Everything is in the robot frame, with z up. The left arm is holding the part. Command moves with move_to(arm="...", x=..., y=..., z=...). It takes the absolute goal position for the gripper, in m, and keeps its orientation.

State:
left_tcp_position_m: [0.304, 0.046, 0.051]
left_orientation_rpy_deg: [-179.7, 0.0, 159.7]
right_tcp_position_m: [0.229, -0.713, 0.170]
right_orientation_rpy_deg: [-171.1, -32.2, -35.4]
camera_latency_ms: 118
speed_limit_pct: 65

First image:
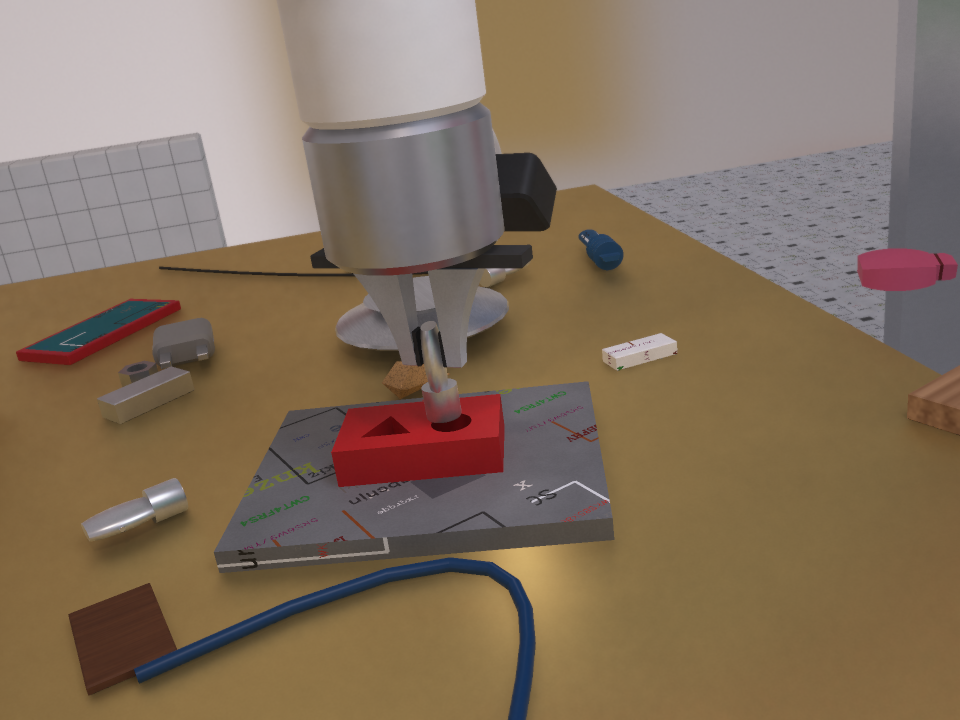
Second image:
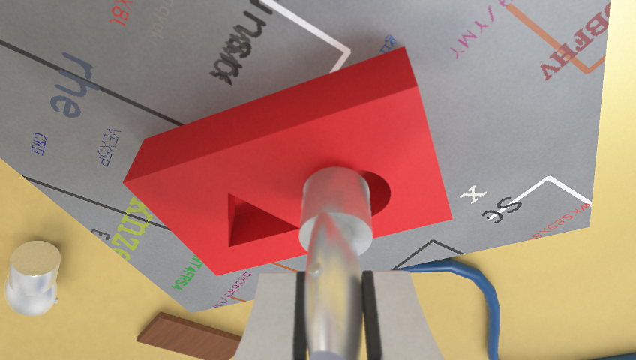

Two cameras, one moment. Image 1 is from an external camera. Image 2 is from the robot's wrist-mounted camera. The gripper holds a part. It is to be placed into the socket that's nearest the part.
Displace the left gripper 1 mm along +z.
move_to(arm="left", x=0.304, y=0.046, z=0.052)

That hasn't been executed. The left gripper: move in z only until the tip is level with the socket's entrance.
move_to(arm="left", x=0.304, y=0.046, z=0.050)
